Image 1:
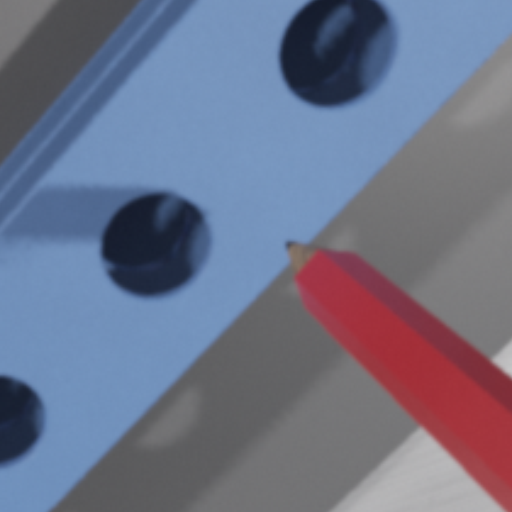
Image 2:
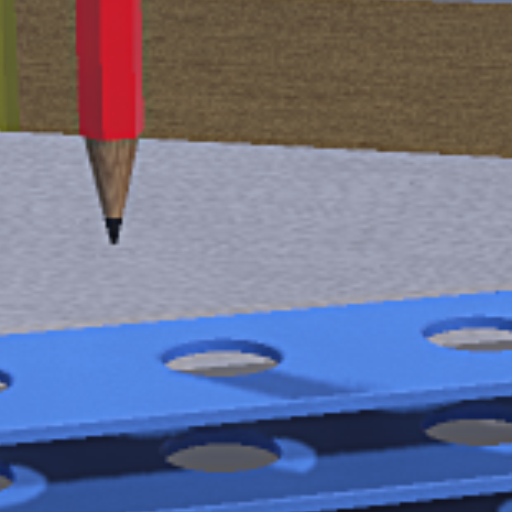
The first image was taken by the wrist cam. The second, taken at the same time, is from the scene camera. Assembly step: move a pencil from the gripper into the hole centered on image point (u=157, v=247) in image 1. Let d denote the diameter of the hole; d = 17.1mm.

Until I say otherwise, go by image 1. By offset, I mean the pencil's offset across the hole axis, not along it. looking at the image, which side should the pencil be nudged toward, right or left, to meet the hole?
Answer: left

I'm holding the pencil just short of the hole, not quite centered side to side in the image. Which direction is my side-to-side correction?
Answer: Leftward.

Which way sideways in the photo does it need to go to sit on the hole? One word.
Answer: left

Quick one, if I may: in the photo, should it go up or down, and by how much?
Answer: Down, 5.4 mm

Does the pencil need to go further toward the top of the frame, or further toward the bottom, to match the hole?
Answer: Further toward the bottom

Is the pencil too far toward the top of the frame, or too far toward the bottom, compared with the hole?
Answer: Too far toward the top
